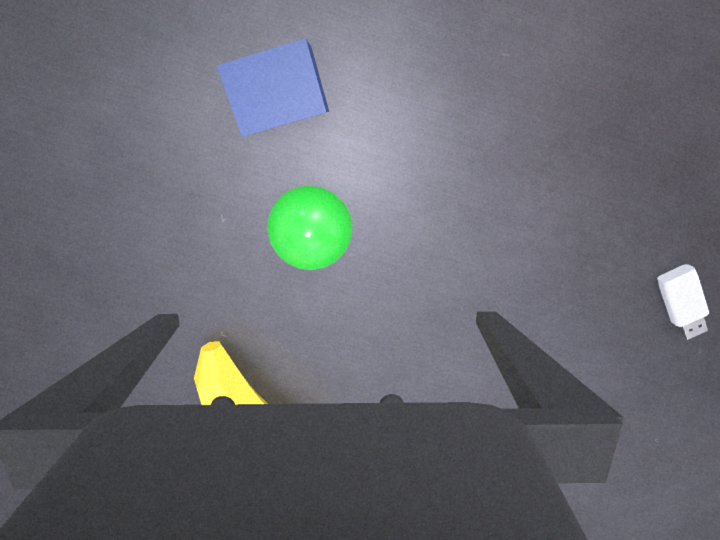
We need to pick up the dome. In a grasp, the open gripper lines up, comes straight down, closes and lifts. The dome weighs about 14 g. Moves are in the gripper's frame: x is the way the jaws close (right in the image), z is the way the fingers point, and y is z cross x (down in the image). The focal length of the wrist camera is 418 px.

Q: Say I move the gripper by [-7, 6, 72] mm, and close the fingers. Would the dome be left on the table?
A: Yes

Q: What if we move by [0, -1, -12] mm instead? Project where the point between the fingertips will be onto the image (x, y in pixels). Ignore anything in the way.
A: [325, 330]

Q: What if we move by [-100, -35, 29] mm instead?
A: [69, 202]
